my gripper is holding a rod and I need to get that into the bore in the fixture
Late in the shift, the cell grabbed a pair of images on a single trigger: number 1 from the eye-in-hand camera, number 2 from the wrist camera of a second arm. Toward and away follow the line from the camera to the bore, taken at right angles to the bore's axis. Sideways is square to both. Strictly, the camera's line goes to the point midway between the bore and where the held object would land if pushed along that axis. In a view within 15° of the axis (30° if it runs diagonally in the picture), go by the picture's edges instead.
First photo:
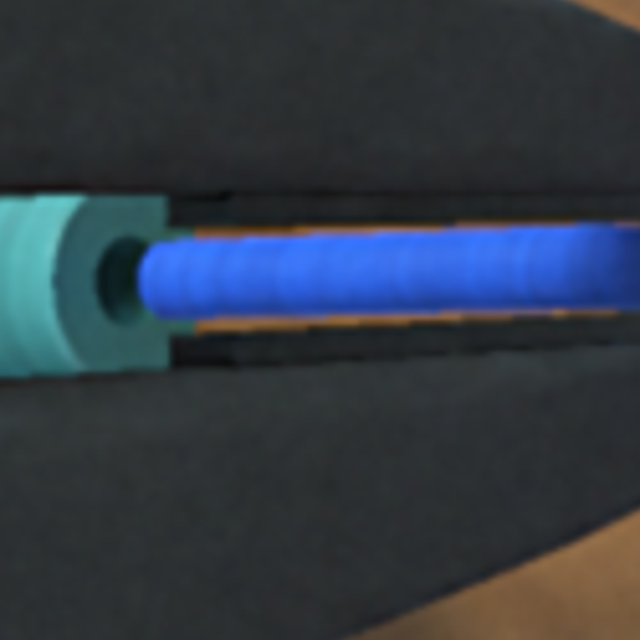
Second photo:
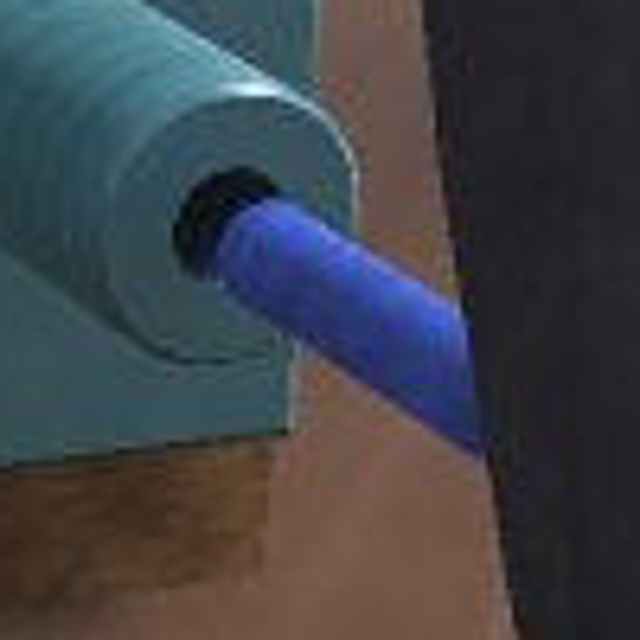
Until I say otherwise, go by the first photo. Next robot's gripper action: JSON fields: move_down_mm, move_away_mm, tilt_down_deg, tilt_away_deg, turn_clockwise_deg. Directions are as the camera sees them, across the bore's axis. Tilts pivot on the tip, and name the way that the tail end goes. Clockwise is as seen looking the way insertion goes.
{"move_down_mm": 0.0, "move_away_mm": -0.1, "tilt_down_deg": 0, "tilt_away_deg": 0, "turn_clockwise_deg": 0}
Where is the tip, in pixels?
[168, 280]
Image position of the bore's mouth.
[129, 281]
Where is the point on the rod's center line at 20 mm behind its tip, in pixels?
[440, 272]
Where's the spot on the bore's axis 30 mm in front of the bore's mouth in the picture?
[542, 268]
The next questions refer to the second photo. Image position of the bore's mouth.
[230, 228]
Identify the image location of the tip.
[264, 253]
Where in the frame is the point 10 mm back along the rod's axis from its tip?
[387, 332]
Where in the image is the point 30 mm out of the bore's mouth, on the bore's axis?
[628, 483]
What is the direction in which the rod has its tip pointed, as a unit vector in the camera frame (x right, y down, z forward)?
[-0.29, -0.31, 0.91]
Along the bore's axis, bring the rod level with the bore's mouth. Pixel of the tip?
[230, 231]
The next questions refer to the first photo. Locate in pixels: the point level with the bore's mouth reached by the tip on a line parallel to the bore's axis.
[131, 281]
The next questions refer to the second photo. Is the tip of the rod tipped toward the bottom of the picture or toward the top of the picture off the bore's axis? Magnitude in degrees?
0°
